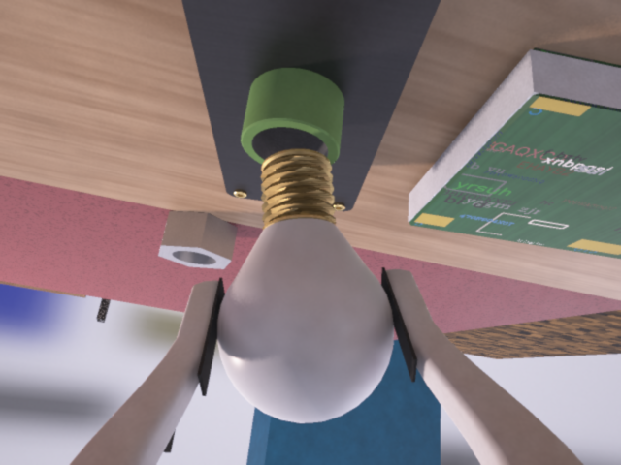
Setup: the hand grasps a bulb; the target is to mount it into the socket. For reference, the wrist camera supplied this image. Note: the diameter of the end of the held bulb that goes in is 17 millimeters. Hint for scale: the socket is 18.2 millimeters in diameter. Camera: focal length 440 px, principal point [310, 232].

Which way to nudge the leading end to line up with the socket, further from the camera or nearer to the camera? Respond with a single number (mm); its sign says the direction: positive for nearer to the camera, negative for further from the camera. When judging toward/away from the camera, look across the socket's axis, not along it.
1.5
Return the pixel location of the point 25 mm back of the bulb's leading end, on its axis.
[302, 266]
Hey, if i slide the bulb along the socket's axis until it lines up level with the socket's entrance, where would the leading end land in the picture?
[297, 154]
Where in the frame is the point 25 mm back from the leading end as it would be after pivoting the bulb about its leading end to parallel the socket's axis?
[282, 265]
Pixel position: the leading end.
[296, 165]
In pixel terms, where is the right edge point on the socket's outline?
[327, 155]
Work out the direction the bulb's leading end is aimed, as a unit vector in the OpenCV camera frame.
[-0.06, -0.94, 0.34]
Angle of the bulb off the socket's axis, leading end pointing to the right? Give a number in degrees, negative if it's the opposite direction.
-10.1
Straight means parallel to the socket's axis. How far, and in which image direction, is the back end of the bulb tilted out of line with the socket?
10.1° to the right
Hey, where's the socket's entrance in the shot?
[290, 149]
